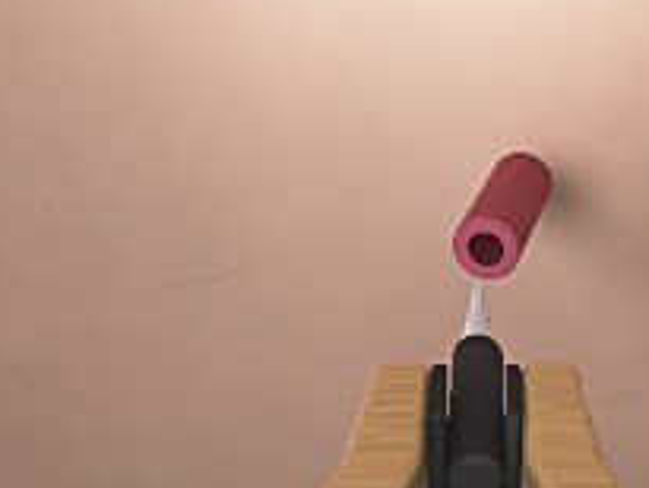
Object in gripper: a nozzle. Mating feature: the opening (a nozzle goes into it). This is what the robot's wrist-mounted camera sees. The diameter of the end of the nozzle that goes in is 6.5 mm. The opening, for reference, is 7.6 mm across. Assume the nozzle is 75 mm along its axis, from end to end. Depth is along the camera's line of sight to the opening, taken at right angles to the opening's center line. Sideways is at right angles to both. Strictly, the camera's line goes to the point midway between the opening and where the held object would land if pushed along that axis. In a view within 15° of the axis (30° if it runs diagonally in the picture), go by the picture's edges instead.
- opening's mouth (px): (485, 249)
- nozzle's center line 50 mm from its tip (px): (476, 402)
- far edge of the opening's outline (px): (478, 264)
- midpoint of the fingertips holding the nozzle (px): (476, 425)
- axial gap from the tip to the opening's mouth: 12 mm
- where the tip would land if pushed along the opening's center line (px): (493, 256)
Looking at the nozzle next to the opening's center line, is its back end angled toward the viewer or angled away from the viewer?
toward
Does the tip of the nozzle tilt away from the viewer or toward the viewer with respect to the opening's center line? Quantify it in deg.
away, 10 degrees
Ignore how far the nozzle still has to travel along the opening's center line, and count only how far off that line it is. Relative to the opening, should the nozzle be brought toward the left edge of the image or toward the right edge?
It should be brought toward the left edge.
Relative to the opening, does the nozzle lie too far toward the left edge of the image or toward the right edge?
It lies too far toward the right edge.
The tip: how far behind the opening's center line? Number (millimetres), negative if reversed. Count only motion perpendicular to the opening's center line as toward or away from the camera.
1
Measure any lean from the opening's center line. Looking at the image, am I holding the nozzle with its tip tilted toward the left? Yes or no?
Yes
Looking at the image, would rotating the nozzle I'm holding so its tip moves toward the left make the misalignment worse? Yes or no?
Yes
